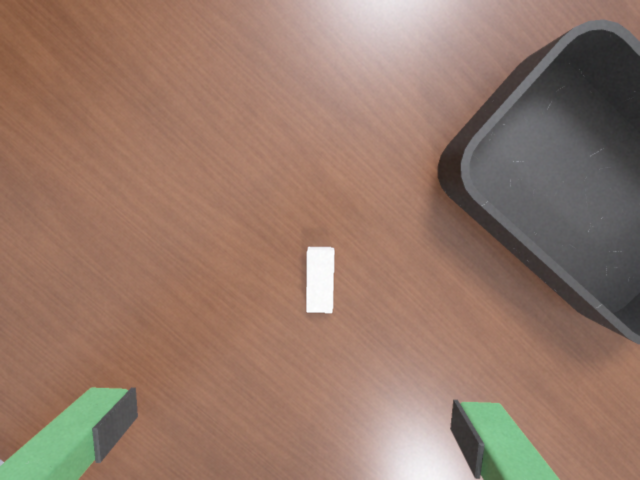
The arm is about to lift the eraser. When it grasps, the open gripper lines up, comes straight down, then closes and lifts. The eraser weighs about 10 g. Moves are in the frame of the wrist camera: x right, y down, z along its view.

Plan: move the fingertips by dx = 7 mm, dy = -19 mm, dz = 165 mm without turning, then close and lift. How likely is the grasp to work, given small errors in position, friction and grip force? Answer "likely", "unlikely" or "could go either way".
unlikely

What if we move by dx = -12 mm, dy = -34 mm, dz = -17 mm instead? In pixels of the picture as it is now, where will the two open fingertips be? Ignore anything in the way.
(61, 307) and (432, 319)

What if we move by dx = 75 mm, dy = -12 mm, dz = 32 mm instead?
(356, 335) and (599, 344)
